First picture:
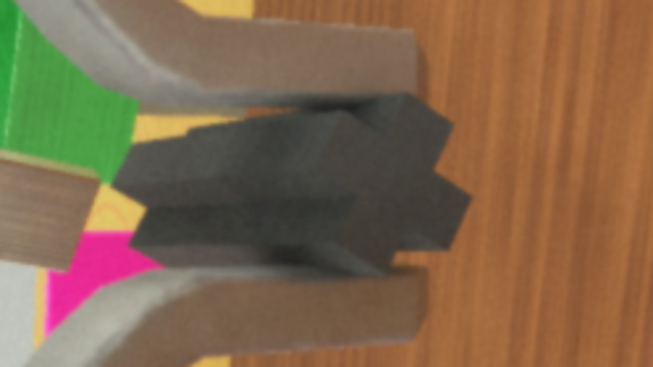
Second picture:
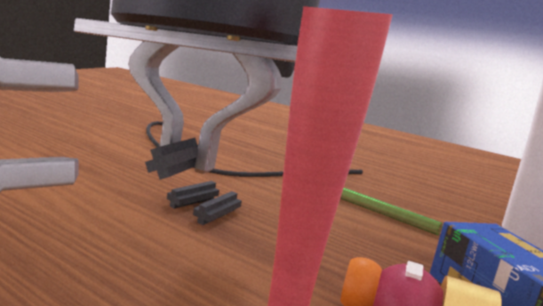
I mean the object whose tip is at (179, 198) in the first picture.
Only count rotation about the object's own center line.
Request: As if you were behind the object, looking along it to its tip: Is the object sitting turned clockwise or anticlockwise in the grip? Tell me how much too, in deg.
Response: 29° clockwise
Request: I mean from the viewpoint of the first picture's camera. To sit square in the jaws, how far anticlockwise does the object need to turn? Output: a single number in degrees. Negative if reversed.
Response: 29
